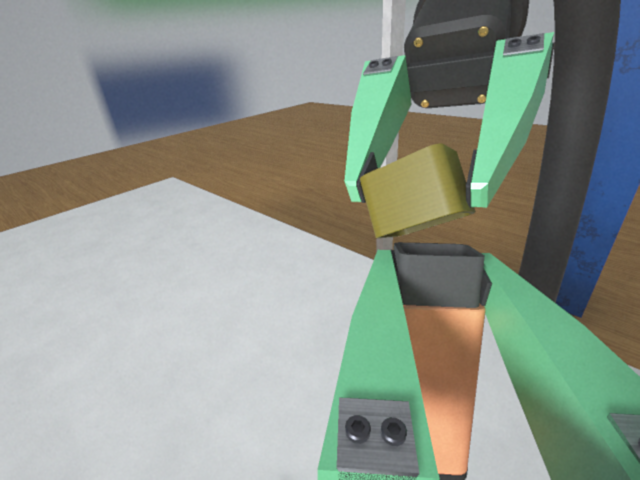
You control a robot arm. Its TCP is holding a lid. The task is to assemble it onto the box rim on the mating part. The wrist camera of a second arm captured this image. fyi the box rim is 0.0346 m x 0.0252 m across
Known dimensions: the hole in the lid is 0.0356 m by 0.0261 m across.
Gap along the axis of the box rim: 10.2 mm
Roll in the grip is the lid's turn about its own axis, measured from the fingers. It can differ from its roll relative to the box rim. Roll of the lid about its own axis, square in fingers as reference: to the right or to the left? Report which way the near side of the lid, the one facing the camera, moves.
Left
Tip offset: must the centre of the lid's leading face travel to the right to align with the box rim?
Yes
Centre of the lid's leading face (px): (425, 225)
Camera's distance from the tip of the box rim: 16.1 cm
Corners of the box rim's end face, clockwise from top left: (392, 241), (466, 244), (487, 257), (400, 254)
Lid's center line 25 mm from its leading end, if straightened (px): (429, 167)
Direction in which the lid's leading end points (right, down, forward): [0.24, 0.96, -0.13]
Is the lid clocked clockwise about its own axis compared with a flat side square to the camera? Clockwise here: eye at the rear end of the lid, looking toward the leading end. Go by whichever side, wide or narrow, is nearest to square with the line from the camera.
Yes
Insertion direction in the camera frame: [-0.01, 0.98, 0.20]
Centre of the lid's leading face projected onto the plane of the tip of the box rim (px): (423, 248)
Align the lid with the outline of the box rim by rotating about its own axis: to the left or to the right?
Right
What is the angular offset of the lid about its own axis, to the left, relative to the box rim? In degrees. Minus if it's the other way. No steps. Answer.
+31
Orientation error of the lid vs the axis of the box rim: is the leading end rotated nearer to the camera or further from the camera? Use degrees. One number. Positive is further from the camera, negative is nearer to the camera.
-14
